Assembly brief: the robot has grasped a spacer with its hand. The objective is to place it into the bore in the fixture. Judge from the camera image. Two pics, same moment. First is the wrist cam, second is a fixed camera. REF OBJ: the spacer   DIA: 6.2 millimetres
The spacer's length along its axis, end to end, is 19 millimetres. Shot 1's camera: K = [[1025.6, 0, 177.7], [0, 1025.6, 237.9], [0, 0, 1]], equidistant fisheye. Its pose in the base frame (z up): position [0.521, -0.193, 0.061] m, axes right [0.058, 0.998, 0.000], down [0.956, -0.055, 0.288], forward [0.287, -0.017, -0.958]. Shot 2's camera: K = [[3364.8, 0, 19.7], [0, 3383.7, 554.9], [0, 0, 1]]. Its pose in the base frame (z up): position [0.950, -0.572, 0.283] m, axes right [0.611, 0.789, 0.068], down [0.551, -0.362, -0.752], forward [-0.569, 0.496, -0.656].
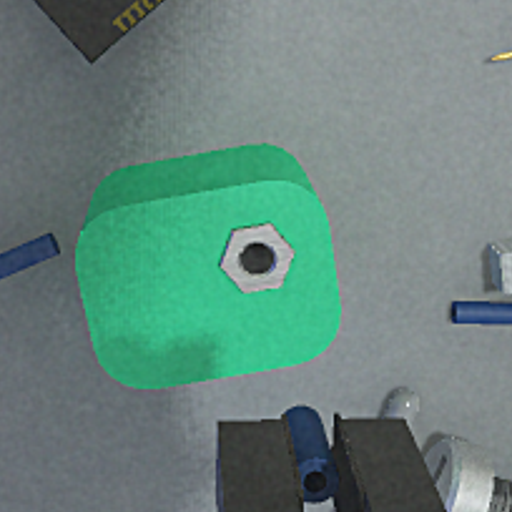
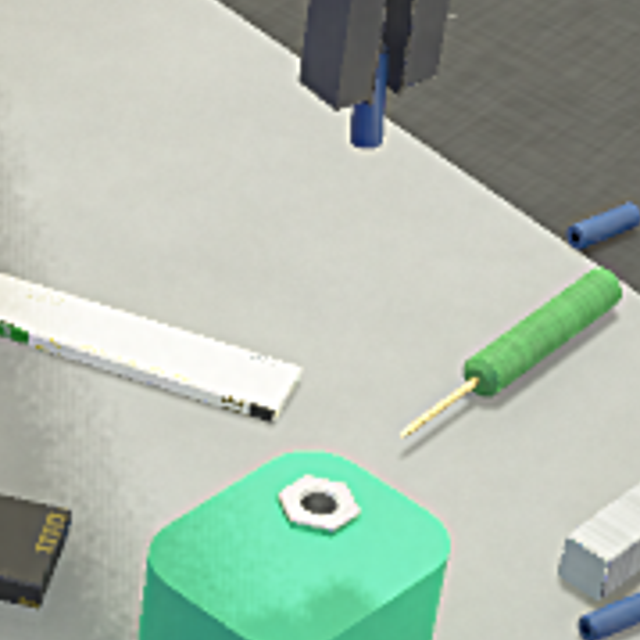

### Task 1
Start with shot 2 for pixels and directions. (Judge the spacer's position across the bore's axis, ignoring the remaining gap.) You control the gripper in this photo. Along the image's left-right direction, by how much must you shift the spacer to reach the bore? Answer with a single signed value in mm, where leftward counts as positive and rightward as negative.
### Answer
-2.3 mm
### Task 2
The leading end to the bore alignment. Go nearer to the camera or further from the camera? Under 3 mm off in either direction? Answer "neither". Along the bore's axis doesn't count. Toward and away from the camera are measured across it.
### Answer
neither
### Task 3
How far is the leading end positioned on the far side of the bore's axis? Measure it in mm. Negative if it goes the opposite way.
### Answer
2.1
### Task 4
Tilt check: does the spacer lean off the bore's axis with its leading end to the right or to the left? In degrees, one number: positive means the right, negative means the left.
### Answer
5
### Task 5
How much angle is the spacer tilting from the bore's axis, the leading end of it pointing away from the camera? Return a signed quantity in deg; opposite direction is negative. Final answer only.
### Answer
-4
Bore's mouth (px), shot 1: (257, 260)
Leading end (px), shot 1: (300, 425)
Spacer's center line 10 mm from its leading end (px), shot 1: (307, 453)
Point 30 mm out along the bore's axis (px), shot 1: (268, 307)
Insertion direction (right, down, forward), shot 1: [0.00, -0.29, 0.96]
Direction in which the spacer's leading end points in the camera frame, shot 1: [0.02, -0.19, 0.98]
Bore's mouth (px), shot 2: (319, 501)
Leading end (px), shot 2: (366, 141)
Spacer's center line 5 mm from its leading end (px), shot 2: (367, 117)
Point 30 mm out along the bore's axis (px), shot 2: (338, 385)
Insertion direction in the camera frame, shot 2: [-0.07, 0.75, 0.66]
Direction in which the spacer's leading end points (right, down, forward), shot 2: [0.01, 0.80, 0.60]
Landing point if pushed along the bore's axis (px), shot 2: (309, 493)
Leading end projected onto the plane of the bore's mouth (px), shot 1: (256, 246)
